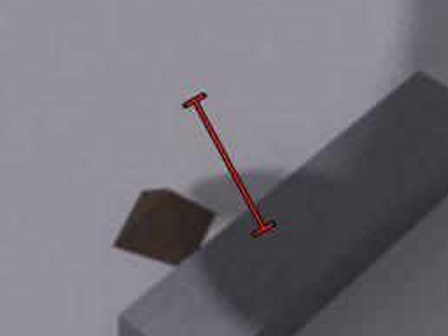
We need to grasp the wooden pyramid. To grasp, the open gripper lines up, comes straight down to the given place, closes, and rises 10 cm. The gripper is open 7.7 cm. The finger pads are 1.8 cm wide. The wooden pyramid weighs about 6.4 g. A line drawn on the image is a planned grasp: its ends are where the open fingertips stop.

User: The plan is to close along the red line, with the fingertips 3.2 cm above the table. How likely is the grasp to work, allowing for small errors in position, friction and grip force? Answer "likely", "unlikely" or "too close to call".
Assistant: unlikely
